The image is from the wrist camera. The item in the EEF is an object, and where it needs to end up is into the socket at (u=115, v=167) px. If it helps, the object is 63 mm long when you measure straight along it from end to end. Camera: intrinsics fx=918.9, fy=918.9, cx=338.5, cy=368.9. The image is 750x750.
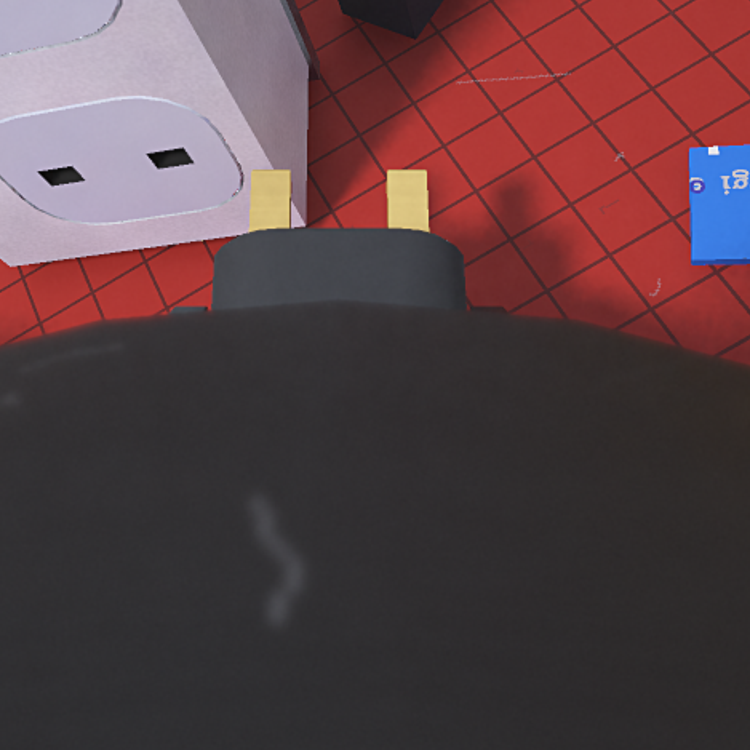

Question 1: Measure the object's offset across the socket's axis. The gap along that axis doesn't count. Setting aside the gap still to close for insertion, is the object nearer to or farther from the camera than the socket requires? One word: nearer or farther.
nearer
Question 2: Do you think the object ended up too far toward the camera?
Yes
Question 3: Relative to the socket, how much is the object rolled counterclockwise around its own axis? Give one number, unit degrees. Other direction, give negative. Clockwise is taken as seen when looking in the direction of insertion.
-14.8
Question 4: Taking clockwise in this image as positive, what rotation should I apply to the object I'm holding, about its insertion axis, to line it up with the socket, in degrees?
-14.8°
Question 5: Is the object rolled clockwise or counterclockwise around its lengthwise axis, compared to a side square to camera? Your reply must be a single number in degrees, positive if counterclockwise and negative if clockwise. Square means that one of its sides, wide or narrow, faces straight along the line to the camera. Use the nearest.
0.0
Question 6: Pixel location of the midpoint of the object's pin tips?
(339, 174)
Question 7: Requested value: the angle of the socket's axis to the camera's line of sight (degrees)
56.6°
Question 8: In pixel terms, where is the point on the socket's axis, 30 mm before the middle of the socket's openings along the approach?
(99, 315)
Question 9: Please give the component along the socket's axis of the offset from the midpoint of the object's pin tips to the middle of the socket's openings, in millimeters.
11.7 mm
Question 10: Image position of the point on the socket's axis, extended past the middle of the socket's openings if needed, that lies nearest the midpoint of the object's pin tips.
(109, 222)
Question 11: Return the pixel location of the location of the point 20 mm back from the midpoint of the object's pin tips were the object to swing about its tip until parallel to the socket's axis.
(339, 283)
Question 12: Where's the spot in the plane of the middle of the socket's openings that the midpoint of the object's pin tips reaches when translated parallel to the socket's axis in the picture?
(339, 116)
